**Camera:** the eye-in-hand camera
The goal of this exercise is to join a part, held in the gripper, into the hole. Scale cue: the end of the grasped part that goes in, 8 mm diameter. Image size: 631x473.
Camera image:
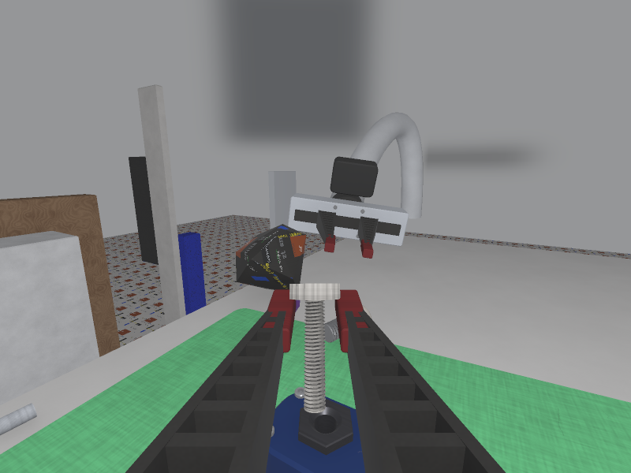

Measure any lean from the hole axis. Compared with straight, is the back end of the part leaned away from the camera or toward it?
Away from the camera
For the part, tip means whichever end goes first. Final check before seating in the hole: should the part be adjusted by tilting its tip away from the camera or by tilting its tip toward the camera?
It should be adjusted by tilting its tip 22° away from the camera.
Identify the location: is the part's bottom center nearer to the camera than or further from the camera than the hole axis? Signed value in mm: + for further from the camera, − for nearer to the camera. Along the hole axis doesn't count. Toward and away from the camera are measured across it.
-5.7
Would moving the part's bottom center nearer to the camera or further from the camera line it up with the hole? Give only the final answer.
Further
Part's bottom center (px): (314, 408)
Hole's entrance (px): (325, 419)
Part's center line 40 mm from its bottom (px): (314, 295)
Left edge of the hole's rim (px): (313, 419)
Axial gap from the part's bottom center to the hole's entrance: 10.0 mm
